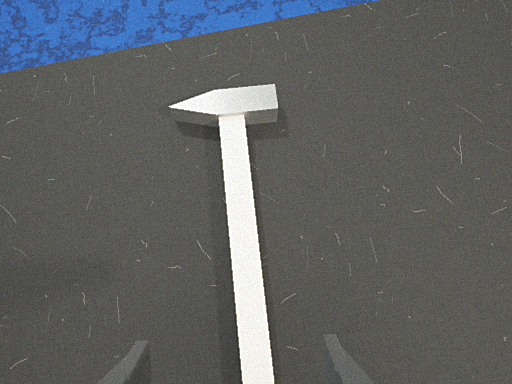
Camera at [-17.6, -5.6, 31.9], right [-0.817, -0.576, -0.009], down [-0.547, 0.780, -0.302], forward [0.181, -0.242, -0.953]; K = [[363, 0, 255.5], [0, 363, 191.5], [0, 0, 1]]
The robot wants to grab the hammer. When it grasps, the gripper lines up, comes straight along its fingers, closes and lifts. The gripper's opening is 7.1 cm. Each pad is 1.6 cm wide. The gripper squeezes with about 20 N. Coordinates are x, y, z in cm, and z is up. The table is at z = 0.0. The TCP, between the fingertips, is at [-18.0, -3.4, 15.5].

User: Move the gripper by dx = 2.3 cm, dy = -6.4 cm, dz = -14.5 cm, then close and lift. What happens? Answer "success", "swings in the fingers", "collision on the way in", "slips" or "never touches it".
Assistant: swings in the fingers
